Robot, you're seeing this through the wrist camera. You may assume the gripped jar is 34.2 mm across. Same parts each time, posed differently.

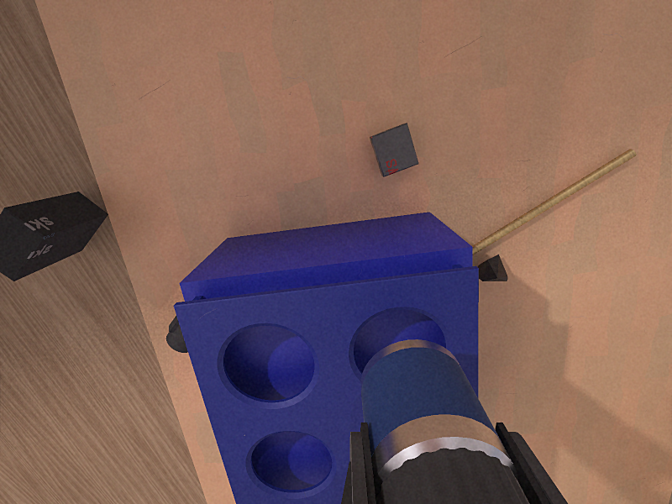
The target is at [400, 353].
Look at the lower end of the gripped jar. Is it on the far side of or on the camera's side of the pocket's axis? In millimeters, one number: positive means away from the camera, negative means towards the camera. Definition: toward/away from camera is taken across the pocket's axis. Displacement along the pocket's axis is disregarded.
-2.7
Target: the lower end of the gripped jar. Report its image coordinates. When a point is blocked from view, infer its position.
[410, 379]
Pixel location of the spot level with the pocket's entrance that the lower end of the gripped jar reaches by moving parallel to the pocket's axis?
[400, 347]
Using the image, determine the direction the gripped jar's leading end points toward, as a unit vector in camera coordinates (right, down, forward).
[-0.01, -0.34, 0.94]
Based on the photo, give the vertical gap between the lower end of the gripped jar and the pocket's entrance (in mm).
19.4 mm

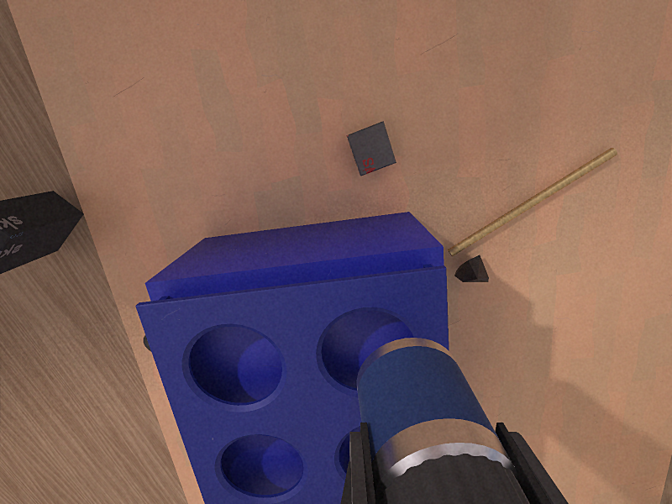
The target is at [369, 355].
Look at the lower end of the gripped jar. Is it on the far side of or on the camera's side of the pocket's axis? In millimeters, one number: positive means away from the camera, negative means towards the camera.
-0.1
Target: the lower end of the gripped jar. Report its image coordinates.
[406, 376]
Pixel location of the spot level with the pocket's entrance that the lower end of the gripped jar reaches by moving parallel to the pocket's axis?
[398, 348]
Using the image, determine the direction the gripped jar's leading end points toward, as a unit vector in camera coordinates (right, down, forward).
[-0.05, -0.39, 0.92]
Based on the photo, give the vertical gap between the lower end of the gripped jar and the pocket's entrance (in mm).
16.4 mm

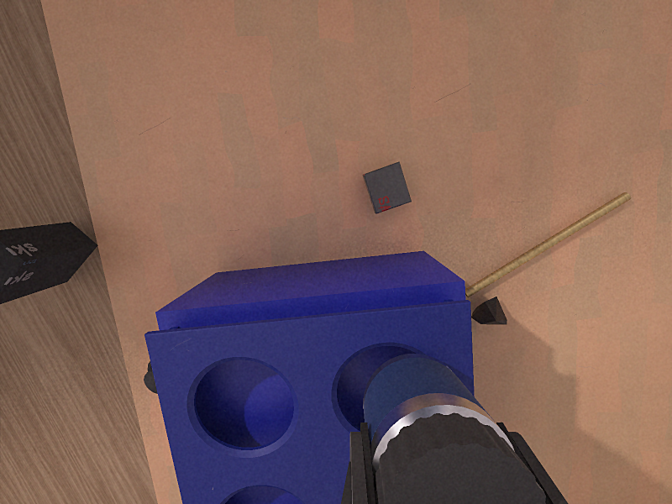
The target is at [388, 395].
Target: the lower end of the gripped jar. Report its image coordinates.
[412, 400]
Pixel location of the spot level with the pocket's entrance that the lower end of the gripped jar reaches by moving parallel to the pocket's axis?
[409, 392]
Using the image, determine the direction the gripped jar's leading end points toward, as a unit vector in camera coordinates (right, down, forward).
[0.03, -0.04, 1.00]
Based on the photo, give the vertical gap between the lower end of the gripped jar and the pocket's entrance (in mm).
4.9 mm

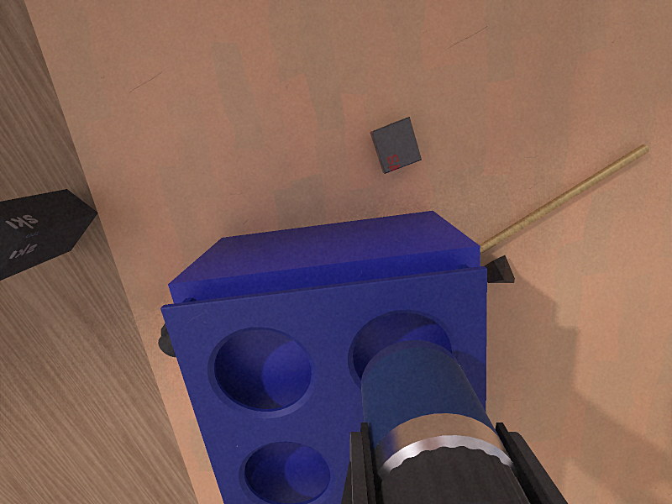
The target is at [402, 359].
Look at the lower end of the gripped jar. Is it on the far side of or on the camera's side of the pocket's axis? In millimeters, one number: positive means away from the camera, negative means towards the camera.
+1.0
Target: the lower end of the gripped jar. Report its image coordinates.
[410, 380]
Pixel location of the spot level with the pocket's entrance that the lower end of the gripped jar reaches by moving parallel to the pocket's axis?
[404, 361]
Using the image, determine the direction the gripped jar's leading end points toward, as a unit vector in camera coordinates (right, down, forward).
[0.00, -0.32, 0.95]
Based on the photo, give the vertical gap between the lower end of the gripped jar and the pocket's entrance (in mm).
11.0 mm

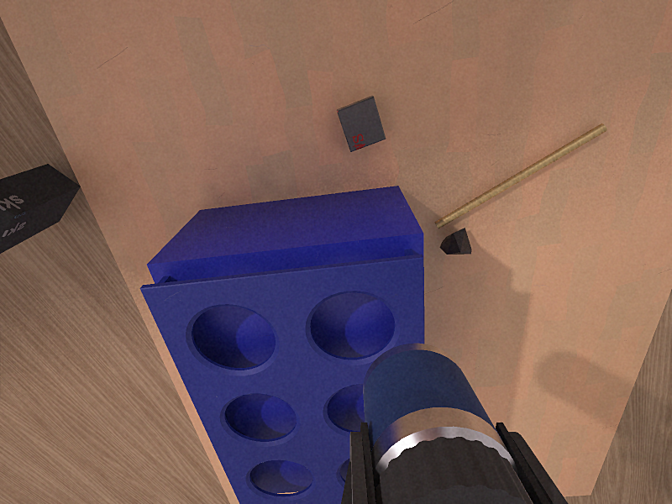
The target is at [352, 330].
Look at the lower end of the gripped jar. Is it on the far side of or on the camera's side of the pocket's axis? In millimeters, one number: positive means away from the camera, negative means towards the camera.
-0.5
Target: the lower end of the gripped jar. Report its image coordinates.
[412, 385]
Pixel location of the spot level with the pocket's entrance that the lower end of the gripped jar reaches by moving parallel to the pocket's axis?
[397, 323]
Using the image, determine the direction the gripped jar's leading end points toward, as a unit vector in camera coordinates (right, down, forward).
[0.02, -0.25, 0.97]
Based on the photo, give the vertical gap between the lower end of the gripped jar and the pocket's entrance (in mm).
33.6 mm
